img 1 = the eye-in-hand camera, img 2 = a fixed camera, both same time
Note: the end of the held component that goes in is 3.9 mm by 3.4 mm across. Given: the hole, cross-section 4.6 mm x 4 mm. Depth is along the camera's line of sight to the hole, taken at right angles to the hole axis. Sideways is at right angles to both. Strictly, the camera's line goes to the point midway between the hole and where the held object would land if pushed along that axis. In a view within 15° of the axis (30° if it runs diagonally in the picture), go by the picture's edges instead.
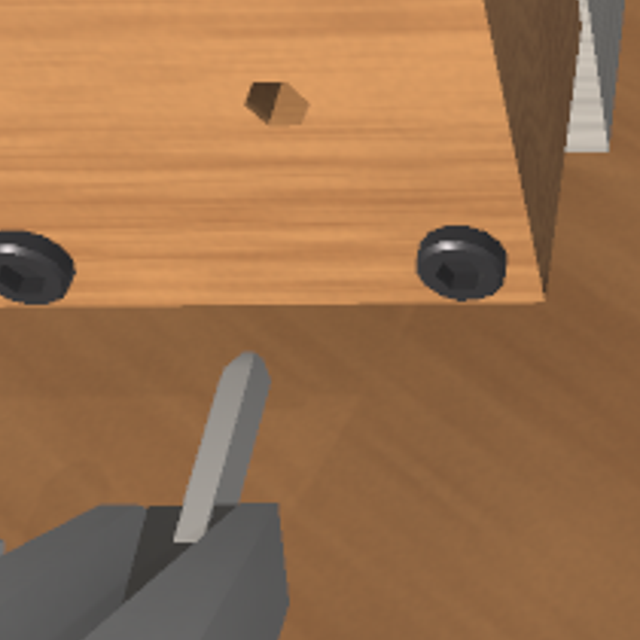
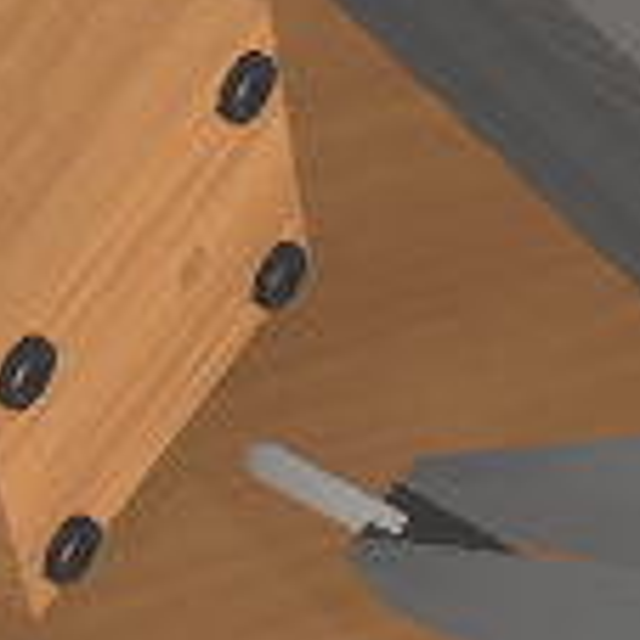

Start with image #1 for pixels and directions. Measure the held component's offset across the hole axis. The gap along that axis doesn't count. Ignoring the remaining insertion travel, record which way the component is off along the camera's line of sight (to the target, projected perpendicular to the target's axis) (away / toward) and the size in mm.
Away, 19 mm
